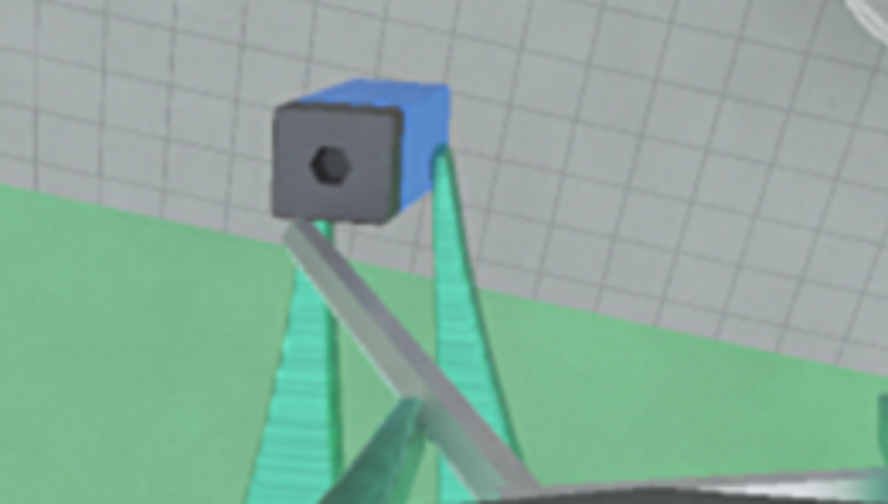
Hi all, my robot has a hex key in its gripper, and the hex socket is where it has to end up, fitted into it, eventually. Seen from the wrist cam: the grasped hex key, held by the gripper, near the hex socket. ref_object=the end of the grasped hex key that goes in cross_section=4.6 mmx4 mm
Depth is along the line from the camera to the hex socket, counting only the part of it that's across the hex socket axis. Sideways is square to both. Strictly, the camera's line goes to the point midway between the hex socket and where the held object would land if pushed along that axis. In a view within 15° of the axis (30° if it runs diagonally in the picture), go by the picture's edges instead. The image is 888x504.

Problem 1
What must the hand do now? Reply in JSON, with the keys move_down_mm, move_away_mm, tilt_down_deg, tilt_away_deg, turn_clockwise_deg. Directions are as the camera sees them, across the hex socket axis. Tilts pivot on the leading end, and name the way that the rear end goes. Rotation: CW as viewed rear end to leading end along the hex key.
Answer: {"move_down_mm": -5.2, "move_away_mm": -7.0, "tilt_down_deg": -16, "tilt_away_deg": 21, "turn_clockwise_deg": -2}
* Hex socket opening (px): (330, 166)
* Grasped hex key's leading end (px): (300, 237)
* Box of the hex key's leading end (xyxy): [281, 220, 319, 254]
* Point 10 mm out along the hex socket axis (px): (306, 178)
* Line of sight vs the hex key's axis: 17°
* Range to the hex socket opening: 19.7 cm
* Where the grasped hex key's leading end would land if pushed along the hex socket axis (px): (303, 236)
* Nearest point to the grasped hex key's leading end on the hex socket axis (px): (328, 167)
